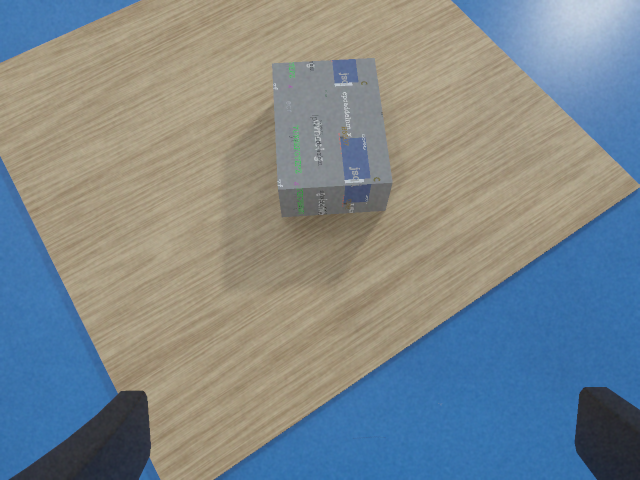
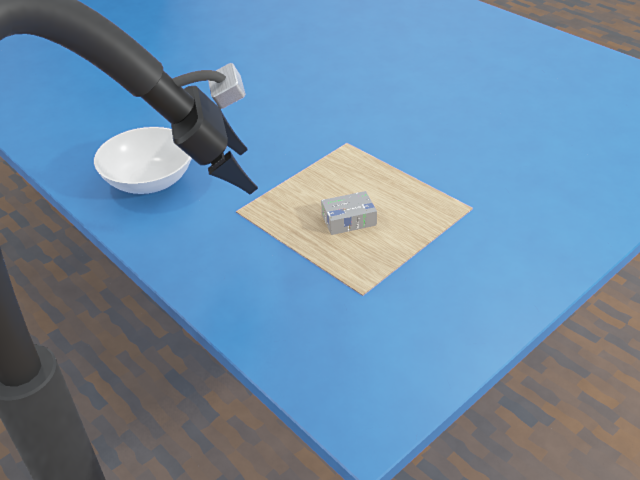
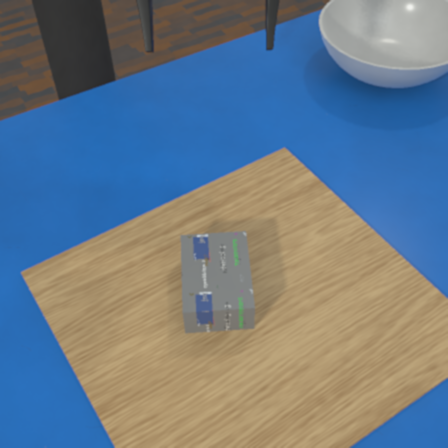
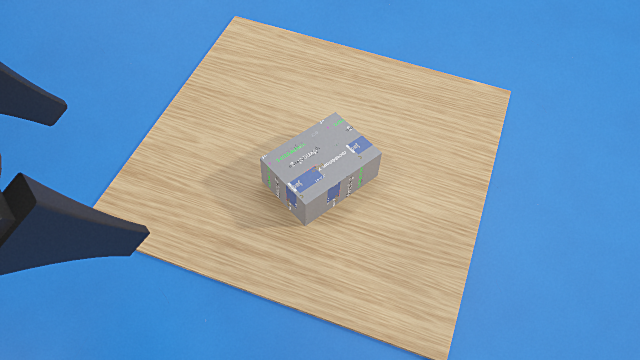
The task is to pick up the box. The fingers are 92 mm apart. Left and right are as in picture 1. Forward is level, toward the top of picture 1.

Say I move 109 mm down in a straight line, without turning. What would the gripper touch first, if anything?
Nothing
